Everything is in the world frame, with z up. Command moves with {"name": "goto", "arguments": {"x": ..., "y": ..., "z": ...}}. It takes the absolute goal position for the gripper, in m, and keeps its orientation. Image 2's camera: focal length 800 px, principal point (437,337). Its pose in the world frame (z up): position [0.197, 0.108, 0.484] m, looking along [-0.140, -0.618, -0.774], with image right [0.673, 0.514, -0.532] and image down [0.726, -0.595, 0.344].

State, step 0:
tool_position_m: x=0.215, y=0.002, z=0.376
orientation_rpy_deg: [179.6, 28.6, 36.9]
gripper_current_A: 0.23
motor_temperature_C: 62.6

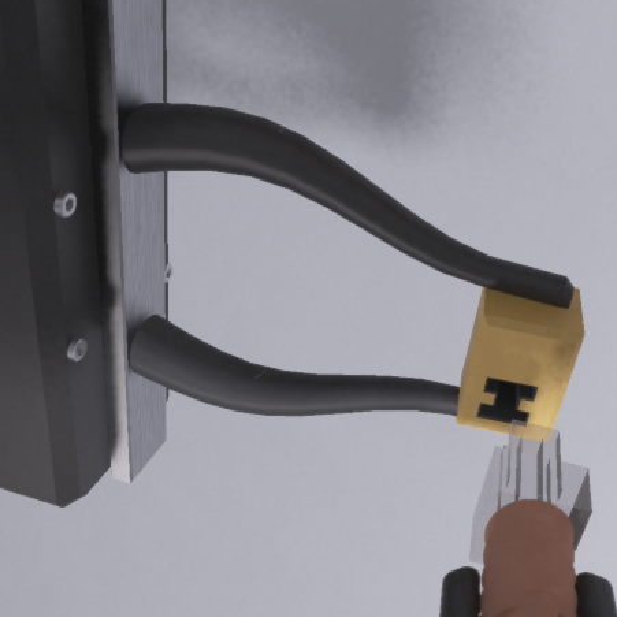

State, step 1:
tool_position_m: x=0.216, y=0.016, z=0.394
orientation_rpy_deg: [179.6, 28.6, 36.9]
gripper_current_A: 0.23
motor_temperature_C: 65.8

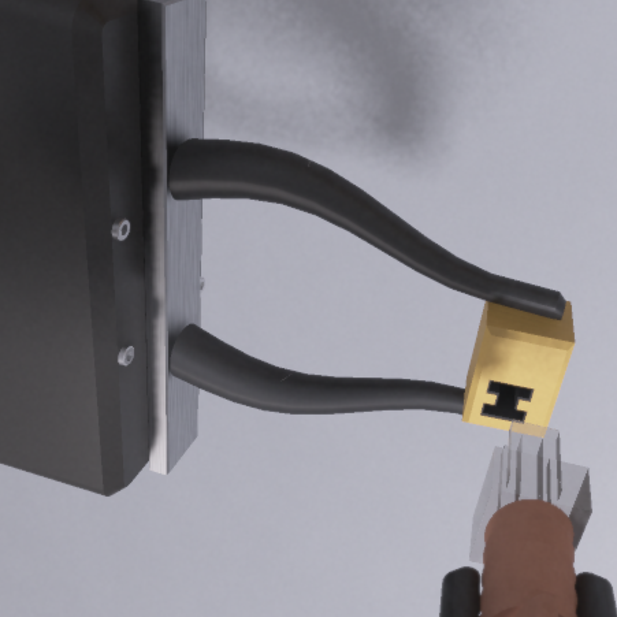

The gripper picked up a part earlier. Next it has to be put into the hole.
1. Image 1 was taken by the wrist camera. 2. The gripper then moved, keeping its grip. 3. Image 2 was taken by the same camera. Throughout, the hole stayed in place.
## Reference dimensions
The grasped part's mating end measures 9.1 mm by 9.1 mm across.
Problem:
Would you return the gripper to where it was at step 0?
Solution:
{"name": "goto", "arguments": {"x": 0.215, "y": 0.002, "z": 0.376}}
